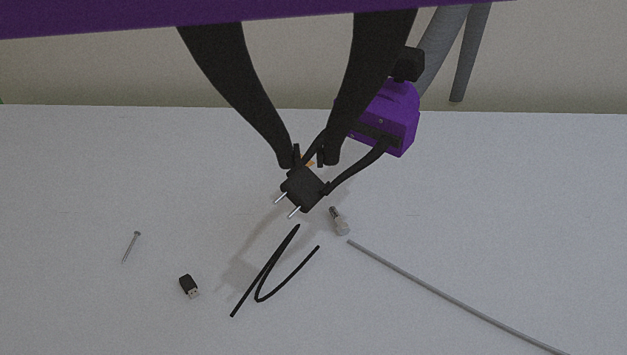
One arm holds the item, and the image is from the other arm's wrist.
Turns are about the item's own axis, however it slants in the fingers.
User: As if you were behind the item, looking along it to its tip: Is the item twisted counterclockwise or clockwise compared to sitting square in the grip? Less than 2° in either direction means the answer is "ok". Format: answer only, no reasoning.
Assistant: counterclockwise
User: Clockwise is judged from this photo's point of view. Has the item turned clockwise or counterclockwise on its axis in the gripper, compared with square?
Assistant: clockwise
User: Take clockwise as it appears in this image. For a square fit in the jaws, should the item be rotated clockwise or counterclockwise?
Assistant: counterclockwise
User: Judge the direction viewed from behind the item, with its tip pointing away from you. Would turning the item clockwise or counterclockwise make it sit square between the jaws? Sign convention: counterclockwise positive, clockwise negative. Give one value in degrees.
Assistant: -29.4
